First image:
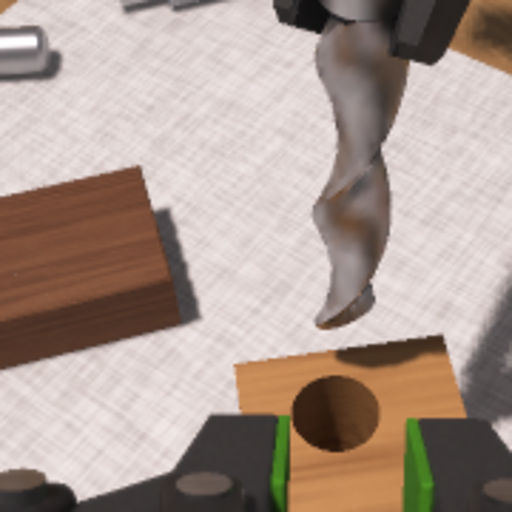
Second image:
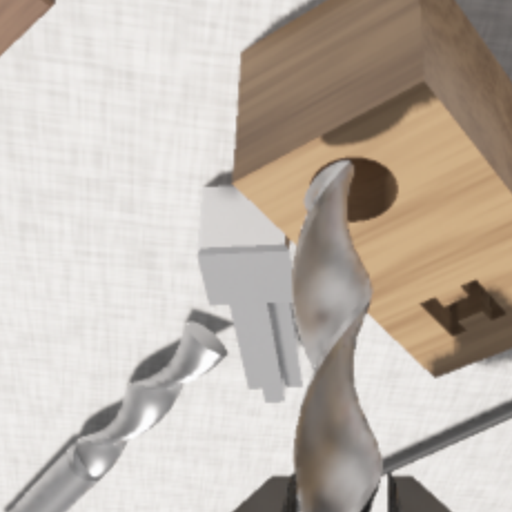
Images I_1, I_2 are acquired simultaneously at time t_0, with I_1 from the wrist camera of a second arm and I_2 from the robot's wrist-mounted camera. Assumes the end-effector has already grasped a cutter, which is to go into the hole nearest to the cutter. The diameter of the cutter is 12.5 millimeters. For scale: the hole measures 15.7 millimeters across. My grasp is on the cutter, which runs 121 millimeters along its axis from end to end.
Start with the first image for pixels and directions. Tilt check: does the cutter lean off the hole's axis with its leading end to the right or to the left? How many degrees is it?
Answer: left, 2 degrees
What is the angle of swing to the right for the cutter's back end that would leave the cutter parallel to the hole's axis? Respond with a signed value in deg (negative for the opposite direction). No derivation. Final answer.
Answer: -2
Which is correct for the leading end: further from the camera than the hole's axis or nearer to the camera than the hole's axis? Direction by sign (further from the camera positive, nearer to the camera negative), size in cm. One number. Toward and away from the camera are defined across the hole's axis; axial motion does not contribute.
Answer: 1.3
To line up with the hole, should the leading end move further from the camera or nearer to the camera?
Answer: nearer
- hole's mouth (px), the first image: (335, 412)
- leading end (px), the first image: (344, 310)
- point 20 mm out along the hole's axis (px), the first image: (336, 349)
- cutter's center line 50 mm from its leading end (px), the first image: (359, 96)
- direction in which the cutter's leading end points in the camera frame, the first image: [0.01, 0.56, 0.83]
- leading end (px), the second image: (328, 186)
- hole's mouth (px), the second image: (353, 190)
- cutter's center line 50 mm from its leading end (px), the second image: (337, 446)
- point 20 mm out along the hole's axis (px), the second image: (354, 277)
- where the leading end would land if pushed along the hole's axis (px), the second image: (329, 133)
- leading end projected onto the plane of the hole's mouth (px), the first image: (344, 349)
